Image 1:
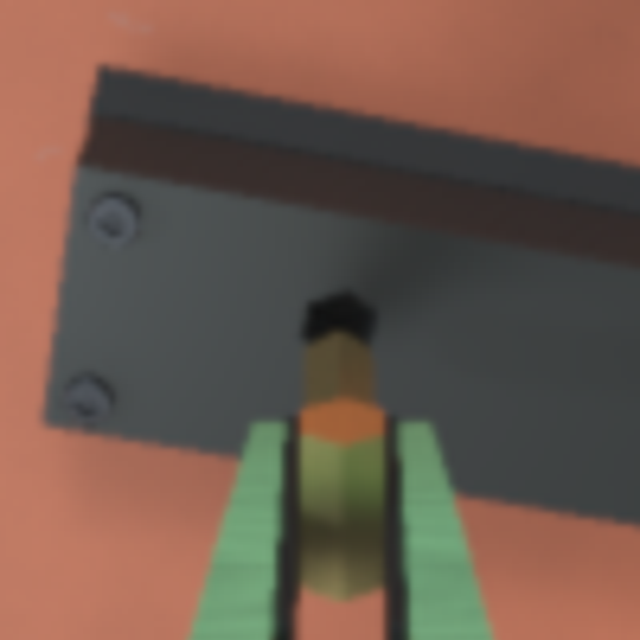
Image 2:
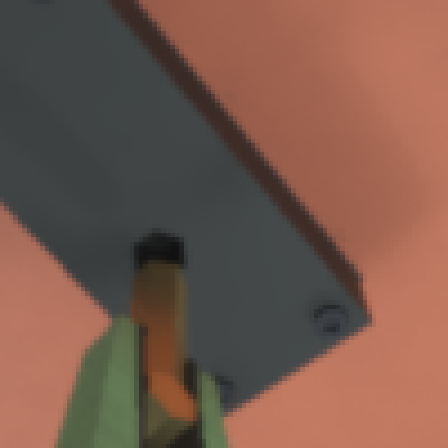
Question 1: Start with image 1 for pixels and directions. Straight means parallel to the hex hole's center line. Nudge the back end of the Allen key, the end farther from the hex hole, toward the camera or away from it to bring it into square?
Away from it
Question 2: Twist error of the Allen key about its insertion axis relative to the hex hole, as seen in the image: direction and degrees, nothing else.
counterclockwise 11.1°
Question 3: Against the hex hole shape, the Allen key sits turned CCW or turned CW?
CCW
